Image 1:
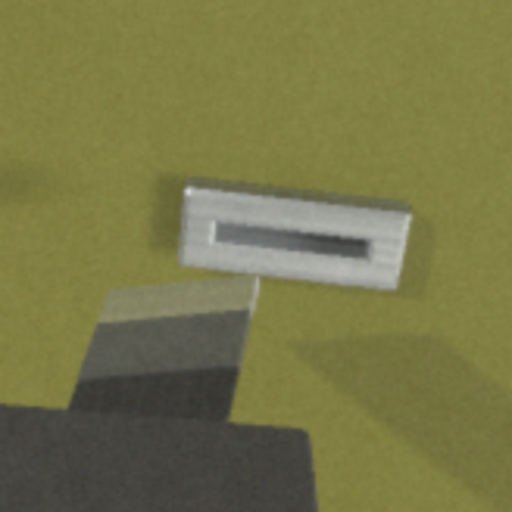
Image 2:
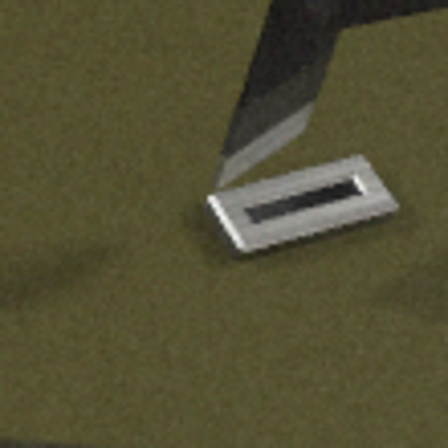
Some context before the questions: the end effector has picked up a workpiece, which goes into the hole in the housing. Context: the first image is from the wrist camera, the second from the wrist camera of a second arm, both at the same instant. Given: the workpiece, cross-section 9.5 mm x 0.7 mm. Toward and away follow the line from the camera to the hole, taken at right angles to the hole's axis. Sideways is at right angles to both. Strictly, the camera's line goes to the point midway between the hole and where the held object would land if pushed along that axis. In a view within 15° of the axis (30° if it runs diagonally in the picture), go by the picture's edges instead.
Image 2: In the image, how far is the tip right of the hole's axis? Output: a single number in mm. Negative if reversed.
-4.6
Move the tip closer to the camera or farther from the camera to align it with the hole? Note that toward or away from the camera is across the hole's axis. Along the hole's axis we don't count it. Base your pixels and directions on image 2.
Farther
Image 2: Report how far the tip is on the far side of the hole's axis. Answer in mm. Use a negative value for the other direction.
-4.8
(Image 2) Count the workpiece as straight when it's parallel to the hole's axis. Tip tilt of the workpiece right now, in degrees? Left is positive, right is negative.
-3°
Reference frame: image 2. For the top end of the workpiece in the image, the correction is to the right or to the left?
right
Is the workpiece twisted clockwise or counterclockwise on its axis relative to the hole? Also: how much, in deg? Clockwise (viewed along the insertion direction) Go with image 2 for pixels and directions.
Counterclockwise, 17°
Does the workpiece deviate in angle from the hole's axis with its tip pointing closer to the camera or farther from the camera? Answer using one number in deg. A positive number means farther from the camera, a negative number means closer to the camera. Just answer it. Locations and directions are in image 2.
3
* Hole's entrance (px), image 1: (291, 243)
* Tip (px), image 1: (183, 287)
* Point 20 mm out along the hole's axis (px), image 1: (283, 423)
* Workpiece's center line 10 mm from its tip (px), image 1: (157, 376)
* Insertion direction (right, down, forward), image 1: [0.09, -0.57, 0.82]
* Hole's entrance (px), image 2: (304, 198)
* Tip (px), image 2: (257, 157)
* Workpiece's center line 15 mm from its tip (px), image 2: (302, 29)
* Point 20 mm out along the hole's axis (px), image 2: (387, 33)
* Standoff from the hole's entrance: 7.5 mm
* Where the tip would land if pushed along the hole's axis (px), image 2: (231, 215)
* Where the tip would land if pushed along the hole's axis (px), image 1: (193, 227)
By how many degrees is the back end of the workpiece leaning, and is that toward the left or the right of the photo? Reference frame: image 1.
4°, toward the left.
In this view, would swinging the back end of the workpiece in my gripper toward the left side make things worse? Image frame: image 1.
Yes
